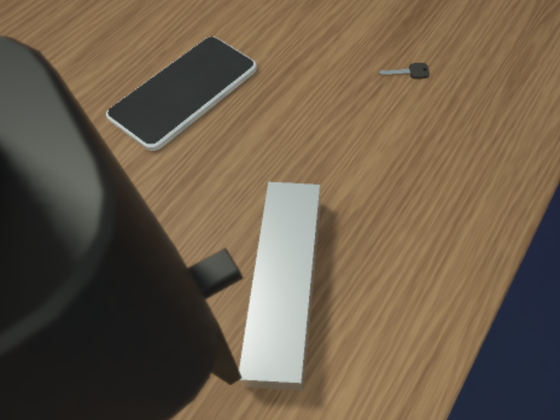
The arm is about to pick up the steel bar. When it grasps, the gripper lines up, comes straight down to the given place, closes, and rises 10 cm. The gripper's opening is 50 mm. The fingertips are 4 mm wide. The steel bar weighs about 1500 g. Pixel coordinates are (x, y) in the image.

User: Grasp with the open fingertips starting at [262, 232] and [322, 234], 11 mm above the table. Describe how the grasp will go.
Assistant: It swings in the fingers, since they grip too far from its center of mass.
